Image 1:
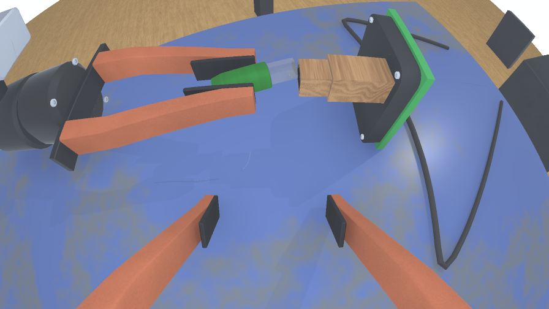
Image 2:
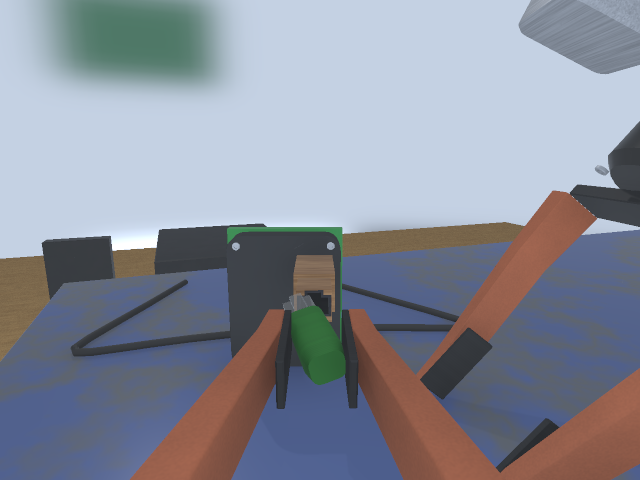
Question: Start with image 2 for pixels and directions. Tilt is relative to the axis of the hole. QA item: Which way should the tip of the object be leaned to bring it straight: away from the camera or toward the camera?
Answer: The tip should be leaned 3.1° away from the camera.
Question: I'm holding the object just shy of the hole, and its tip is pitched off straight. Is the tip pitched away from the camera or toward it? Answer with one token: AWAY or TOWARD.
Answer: TOWARD
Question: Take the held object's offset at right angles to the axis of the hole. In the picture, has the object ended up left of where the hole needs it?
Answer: Yes
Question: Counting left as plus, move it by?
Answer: -6.9 mm
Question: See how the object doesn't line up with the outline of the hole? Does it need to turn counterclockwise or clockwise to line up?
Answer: clockwise
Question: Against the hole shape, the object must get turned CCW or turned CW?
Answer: CW
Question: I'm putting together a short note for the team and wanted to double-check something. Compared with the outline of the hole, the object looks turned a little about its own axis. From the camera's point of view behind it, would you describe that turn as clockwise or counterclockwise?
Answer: Counterclockwise
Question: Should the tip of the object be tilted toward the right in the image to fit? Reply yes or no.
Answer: yes
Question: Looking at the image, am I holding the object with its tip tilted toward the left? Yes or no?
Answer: Yes
